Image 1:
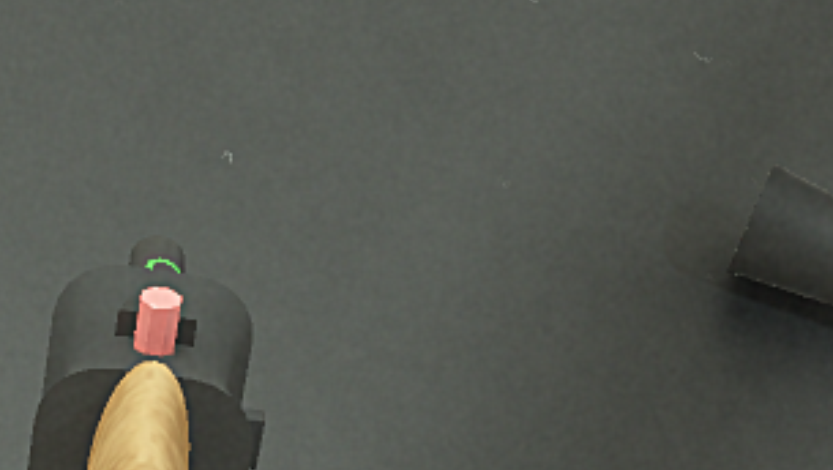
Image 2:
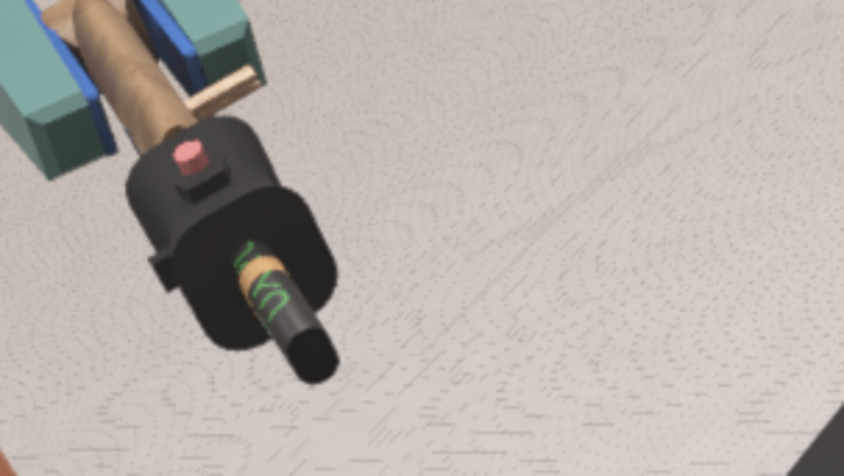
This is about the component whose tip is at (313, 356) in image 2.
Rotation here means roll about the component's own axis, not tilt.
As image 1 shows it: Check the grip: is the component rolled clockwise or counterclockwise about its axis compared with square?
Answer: clockwise

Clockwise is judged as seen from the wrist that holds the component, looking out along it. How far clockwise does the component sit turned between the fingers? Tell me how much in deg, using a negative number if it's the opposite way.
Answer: +8.0

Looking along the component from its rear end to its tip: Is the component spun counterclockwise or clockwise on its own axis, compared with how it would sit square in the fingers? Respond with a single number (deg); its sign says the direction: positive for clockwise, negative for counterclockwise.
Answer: +8.0

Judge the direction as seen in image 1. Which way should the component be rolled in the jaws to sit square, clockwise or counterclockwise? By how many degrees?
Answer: counterclockwise, 8.0 degrees
